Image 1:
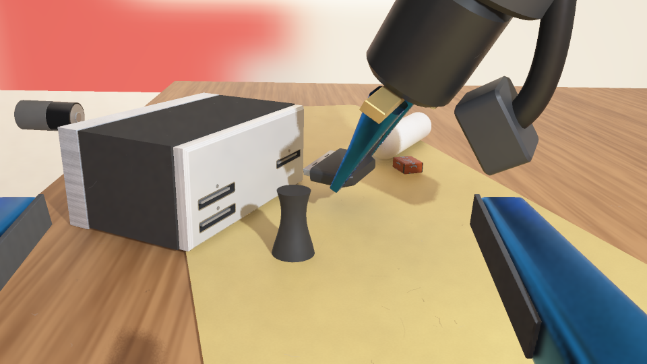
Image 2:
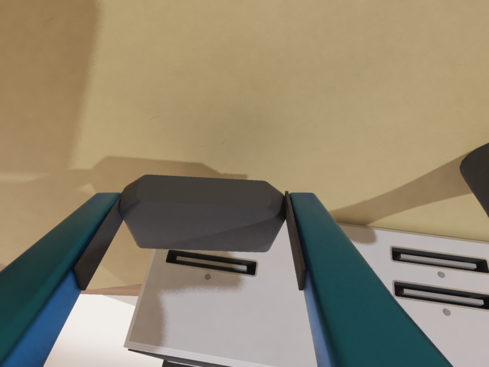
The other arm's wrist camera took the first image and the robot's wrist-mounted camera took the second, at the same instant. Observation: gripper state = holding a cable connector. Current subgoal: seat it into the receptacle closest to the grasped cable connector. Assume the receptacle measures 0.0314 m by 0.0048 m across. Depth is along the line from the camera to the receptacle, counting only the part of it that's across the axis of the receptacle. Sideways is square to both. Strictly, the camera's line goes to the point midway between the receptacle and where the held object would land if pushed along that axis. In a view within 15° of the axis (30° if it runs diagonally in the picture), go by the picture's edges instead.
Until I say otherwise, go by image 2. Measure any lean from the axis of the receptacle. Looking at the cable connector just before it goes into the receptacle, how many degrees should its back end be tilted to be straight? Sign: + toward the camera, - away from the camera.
-4°
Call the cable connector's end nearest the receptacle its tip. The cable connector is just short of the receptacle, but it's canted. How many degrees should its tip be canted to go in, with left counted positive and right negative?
-6°
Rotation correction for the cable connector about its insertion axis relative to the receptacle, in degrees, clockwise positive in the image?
+9
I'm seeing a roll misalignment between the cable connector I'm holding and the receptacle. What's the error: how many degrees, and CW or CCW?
9° CCW
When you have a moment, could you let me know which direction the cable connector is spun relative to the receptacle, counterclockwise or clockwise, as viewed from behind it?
Counterclockwise
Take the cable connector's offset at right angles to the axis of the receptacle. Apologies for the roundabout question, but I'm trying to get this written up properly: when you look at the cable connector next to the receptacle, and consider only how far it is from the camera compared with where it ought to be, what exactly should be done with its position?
Move it farther from the camera
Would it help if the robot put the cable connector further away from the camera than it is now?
Yes
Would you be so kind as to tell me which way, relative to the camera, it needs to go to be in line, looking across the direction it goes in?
Away from the camera
